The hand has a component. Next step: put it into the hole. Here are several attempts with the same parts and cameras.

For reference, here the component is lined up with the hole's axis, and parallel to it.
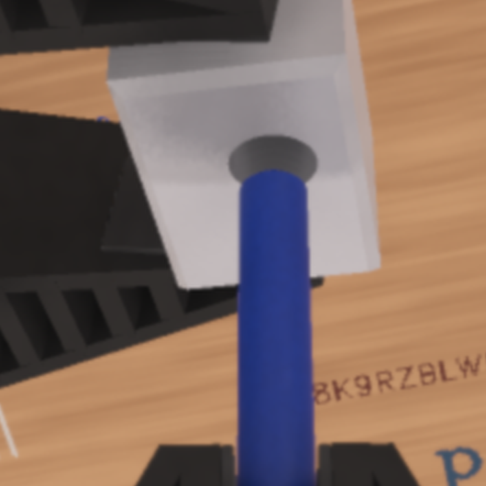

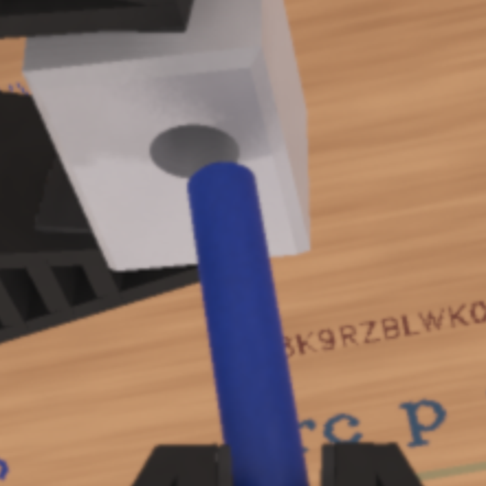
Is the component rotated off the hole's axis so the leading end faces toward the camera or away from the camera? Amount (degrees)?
0 deg
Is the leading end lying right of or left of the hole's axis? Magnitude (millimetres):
2 mm right
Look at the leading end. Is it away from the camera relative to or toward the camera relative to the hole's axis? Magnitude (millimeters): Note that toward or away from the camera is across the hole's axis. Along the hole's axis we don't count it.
1 mm toward
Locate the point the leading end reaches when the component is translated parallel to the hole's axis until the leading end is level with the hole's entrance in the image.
[220, 146]
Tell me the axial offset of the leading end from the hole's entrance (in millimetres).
3

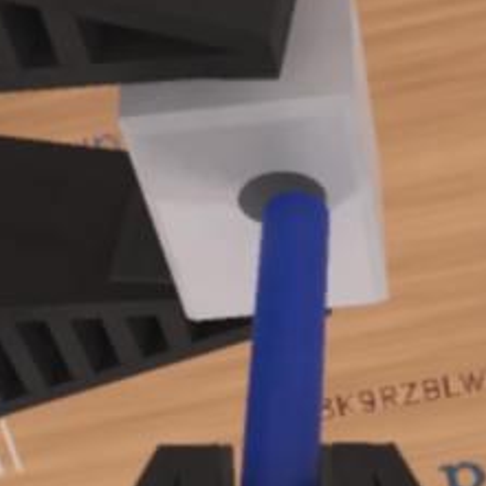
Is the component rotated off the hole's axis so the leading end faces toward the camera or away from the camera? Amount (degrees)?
6 deg away
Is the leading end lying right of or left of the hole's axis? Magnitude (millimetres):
1 mm right
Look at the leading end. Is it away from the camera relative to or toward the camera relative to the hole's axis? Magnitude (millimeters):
1 mm away
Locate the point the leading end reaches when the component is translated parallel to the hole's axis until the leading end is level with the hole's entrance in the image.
[296, 204]
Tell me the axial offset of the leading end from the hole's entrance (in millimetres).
1

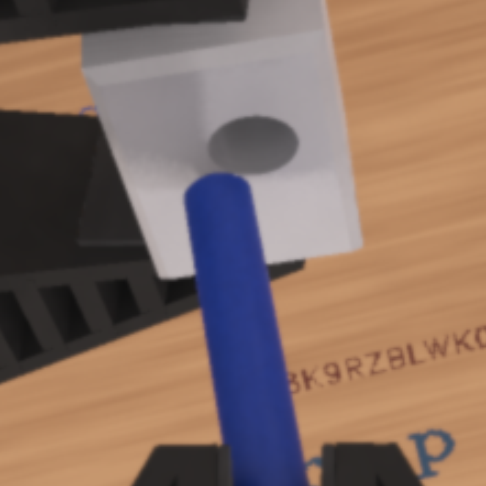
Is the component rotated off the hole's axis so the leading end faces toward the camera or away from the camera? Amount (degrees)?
0 deg
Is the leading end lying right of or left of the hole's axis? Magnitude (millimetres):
3 mm left
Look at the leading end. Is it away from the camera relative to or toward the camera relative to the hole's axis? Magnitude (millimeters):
2 mm away
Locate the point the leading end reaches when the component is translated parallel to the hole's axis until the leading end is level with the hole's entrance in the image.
[215, 166]
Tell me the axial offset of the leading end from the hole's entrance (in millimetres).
3

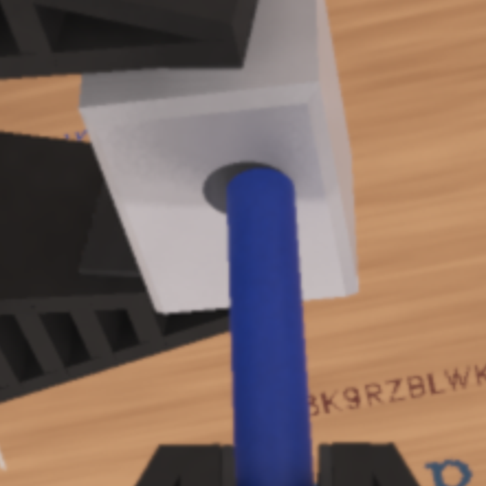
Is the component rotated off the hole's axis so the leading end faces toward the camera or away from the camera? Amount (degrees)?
1 deg toward
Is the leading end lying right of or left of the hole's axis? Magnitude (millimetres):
1 mm right
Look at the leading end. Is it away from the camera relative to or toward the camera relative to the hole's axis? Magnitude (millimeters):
1 mm toward
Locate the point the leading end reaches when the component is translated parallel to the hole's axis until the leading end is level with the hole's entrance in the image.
[260, 183]
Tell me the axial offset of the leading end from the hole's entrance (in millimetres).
0

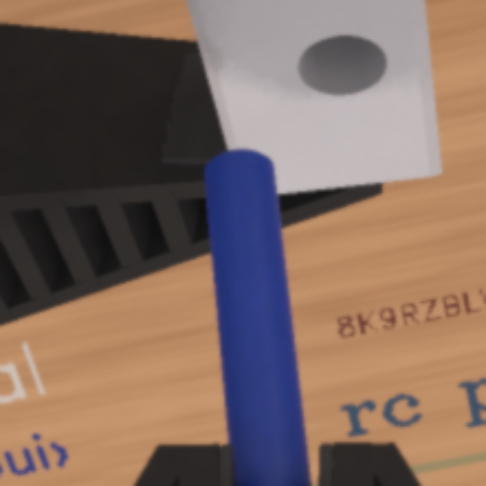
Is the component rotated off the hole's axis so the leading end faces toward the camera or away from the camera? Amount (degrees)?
6 deg toward
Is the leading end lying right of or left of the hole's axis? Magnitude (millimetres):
9 mm left
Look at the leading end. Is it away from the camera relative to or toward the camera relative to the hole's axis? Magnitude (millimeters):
0 mm
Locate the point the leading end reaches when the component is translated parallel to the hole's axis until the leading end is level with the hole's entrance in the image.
[237, 72]
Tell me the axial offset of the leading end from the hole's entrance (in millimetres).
10

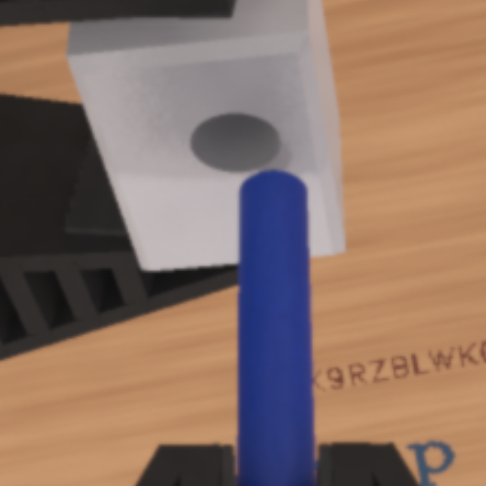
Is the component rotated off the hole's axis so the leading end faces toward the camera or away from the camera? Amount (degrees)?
0 deg
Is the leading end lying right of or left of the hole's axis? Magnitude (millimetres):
3 mm right
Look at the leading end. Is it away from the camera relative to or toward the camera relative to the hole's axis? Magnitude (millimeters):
2 mm away
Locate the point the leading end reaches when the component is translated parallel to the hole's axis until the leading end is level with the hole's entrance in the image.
[273, 161]
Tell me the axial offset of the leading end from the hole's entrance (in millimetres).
3

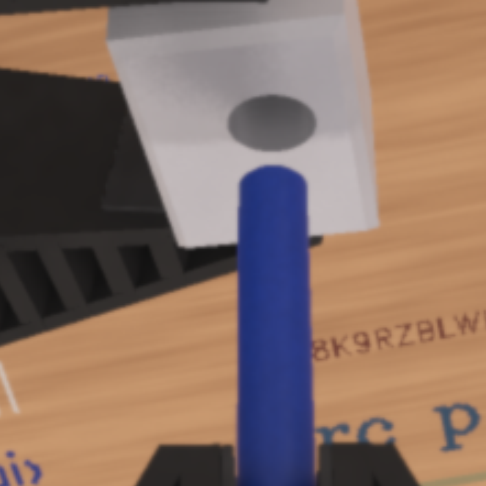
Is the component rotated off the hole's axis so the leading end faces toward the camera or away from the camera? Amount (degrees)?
0 deg
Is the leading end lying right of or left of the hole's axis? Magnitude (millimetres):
0 mm
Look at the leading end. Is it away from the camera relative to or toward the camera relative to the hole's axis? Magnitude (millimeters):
1 mm away
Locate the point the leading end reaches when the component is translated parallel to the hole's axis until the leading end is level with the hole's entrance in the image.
[272, 129]
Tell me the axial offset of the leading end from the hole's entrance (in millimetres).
6
